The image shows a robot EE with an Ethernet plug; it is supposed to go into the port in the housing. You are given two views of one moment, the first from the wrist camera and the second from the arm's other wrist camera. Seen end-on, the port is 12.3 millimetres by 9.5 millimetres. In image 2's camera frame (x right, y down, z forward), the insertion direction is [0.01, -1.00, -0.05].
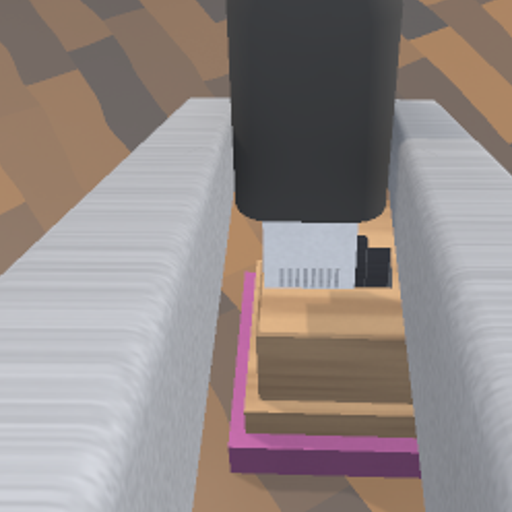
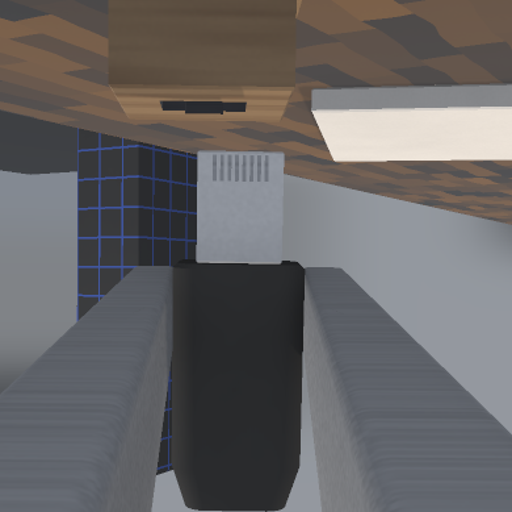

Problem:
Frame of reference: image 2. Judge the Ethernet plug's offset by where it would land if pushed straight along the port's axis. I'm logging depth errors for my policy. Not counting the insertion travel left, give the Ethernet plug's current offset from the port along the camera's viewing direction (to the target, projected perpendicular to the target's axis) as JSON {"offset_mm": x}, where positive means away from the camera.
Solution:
{"offset_mm": -7.2}

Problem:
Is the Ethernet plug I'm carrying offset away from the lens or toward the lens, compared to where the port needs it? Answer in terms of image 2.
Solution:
It's offset toward the lens.

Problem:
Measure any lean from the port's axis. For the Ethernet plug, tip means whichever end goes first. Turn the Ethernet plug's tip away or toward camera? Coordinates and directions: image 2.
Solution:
away

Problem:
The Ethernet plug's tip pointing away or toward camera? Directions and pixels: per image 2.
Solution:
toward

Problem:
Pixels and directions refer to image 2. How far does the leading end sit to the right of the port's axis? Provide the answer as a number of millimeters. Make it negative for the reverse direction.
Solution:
5.3

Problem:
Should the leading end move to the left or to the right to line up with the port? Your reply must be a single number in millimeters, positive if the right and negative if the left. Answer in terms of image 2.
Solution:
-5.3

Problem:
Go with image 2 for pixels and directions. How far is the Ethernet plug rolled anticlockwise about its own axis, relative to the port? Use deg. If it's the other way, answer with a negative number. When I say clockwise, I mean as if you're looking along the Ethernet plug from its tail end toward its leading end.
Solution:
1

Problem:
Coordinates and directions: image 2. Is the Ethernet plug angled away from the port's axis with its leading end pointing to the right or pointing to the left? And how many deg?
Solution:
0°
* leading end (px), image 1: [309, 271]
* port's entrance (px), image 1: [348, 266]
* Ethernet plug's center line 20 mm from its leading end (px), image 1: [311, 155]
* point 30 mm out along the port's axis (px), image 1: [356, 108]
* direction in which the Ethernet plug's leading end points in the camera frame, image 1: [-0.02, 0.76, 0.65]
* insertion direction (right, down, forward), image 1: [-0.01, 0.71, 0.70]
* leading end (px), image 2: [240, 152]
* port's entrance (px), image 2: [203, 106]
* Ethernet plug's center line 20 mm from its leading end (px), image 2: [238, 297]
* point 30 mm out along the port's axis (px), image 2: [201, 312]
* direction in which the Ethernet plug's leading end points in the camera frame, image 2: [0.02, -0.99, -0.12]
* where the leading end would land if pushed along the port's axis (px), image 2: [241, 96]
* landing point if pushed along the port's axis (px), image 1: [308, 306]
